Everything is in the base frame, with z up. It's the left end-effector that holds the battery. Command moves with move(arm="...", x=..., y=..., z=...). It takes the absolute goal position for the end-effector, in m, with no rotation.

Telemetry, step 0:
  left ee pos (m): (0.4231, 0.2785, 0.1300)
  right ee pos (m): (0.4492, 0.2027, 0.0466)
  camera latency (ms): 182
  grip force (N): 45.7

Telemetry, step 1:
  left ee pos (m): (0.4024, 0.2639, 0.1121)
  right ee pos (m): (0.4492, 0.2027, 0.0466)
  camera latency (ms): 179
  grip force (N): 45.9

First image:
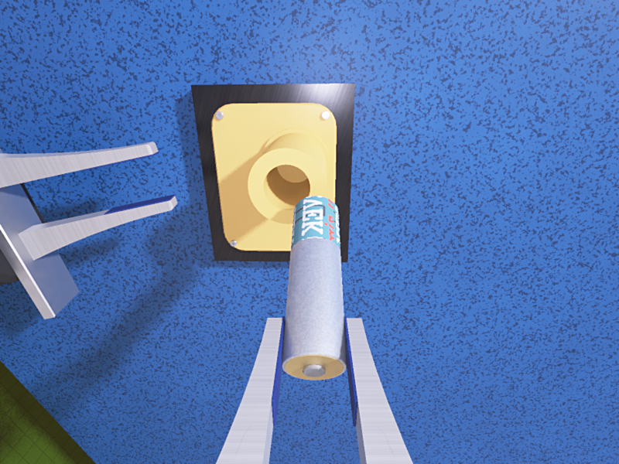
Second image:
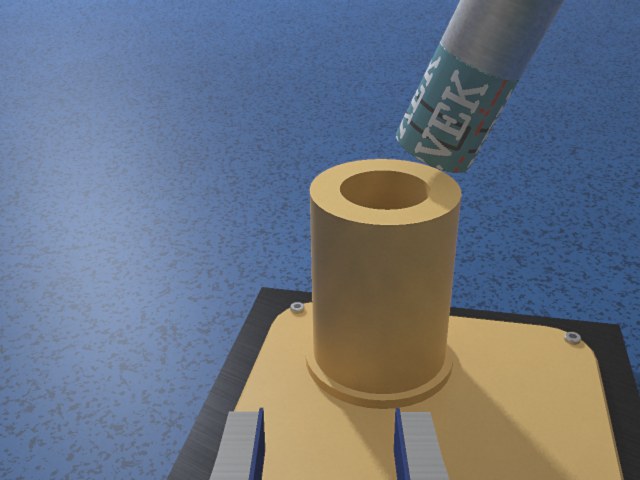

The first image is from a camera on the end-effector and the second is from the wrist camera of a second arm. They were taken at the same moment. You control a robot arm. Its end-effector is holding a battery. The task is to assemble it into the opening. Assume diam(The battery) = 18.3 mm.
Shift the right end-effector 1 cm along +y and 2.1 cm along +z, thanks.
move(arm="right", x=0.4492, y=0.2127, z=0.0676)
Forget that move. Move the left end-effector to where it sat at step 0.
move(arm="left", x=0.4231, y=0.2785, z=0.1300)
